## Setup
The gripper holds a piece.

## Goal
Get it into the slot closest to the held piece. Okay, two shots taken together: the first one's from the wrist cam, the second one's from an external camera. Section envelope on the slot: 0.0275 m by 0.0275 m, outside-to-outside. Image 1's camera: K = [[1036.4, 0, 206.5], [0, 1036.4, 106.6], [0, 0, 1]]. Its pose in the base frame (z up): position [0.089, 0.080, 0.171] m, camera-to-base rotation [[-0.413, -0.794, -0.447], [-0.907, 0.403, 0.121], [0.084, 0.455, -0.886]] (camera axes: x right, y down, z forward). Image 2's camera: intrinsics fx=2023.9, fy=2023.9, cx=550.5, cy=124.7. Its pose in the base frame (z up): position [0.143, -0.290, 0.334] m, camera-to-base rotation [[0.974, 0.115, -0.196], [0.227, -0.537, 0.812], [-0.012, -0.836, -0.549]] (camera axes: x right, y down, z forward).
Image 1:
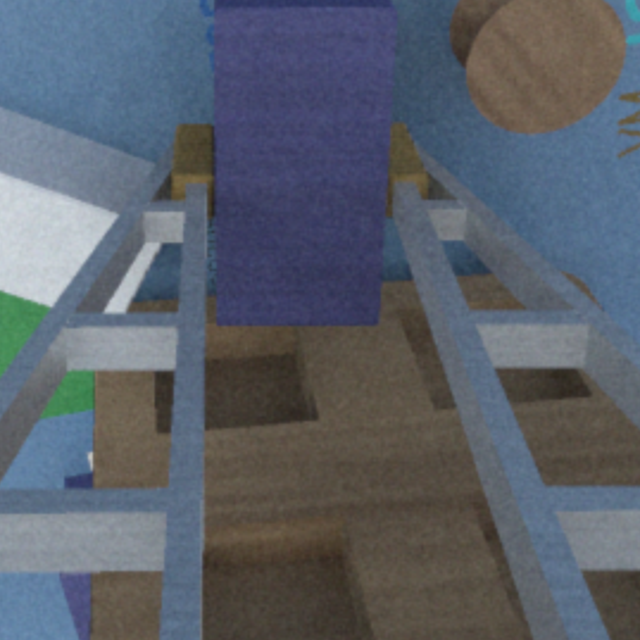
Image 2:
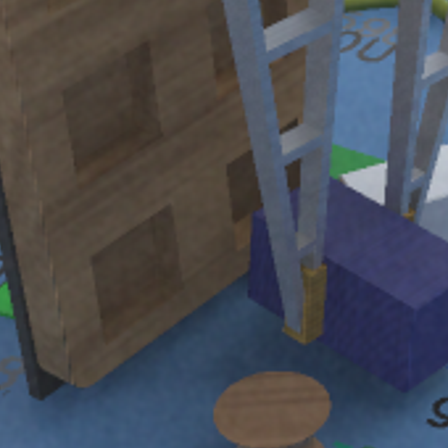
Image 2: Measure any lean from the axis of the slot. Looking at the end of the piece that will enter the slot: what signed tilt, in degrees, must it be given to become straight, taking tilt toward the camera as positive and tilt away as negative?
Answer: -3°
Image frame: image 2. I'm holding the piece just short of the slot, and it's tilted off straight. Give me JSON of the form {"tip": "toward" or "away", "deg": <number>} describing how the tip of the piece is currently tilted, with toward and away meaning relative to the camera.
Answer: {"tip": "toward", "deg": 3}
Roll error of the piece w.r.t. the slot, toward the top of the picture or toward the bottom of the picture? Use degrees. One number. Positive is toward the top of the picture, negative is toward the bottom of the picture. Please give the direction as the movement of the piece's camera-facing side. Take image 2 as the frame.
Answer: 5
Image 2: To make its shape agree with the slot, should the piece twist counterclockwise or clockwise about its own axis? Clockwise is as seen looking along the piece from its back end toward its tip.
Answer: counterclockwise
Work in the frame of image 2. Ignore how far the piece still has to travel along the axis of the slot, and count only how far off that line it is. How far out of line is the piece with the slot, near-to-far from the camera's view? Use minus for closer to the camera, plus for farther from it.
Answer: -6 mm
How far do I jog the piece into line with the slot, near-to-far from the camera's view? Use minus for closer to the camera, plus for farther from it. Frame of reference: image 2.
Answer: +6 mm
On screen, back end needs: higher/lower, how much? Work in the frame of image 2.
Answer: Higher, 5°
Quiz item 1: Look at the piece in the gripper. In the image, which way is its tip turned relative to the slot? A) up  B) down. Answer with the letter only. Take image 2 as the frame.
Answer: A
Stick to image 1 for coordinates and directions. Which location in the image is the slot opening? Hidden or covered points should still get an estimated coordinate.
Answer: x=230, y=371
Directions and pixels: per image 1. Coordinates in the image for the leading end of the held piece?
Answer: x=291, y=285
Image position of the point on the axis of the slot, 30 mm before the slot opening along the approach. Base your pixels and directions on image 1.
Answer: x=225, y=231
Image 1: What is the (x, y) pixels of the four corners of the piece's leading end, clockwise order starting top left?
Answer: x=219, y=249, x=354, y=248, x=374, y=325, x=220, y=326
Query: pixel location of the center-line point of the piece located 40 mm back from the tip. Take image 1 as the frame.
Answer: x=296, y=69
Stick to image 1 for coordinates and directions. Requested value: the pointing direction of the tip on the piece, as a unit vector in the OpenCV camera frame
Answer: [0.01, 0.93, 0.37]
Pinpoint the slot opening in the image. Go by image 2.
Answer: x=267, y=184
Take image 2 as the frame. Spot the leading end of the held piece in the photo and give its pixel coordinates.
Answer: x=284, y=233
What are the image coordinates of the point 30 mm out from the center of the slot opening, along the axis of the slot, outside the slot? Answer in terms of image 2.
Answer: x=354, y=222
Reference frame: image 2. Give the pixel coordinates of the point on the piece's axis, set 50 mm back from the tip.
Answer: x=433, y=321
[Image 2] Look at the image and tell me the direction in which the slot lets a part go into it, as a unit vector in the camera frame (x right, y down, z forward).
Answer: [-0.81, -0.31, 0.49]
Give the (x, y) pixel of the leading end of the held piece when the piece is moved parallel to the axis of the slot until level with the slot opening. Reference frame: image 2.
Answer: x=238, y=212
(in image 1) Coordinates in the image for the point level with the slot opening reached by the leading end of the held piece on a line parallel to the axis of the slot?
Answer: x=291, y=357
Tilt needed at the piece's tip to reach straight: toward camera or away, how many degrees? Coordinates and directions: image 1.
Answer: Away, 6°
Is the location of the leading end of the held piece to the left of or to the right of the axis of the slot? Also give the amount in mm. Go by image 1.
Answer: right, 11 mm
